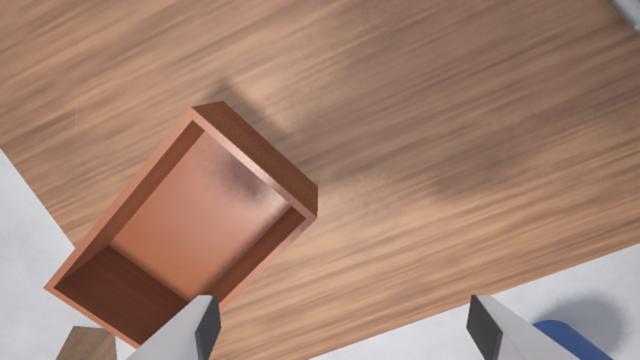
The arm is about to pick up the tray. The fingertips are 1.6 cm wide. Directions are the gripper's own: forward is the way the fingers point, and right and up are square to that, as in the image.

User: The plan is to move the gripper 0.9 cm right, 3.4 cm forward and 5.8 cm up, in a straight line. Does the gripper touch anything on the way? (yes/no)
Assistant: no

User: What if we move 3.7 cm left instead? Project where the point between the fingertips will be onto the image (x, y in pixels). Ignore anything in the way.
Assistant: [252, 310]

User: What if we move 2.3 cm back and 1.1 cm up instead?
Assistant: [350, 331]
